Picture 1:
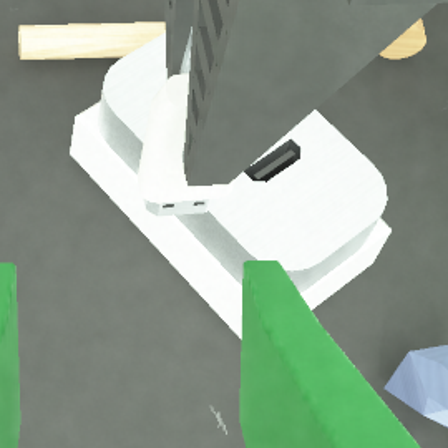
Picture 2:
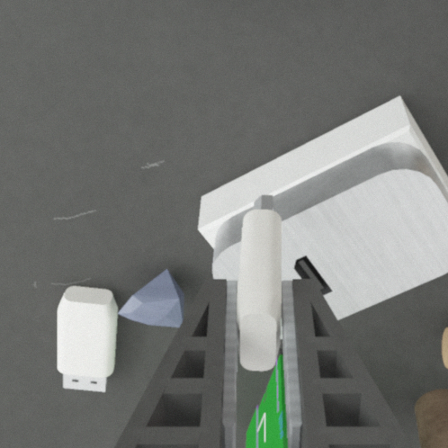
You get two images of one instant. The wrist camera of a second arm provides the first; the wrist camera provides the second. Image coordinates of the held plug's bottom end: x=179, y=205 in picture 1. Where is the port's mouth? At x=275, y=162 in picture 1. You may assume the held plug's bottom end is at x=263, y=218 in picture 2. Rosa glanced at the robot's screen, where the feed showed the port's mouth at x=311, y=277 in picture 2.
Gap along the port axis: 7 mm
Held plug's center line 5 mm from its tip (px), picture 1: x=182, y=192
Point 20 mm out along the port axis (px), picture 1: x=297, y=107
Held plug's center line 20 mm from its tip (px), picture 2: x=260, y=272

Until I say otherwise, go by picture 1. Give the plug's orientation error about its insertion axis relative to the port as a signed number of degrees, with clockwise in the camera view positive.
32°

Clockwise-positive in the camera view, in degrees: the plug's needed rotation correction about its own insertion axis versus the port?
-32°
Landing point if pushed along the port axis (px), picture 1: x=174, y=222

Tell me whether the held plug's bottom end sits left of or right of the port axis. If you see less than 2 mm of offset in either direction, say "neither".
Left

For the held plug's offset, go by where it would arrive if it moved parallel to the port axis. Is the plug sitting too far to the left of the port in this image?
Yes
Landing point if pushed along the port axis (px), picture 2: x=263, y=202

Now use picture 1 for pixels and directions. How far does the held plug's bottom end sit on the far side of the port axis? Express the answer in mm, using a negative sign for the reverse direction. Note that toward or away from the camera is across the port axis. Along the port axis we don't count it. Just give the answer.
-22

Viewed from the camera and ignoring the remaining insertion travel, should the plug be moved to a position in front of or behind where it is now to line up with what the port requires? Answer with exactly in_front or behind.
behind
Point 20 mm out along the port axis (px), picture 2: x=316, y=334
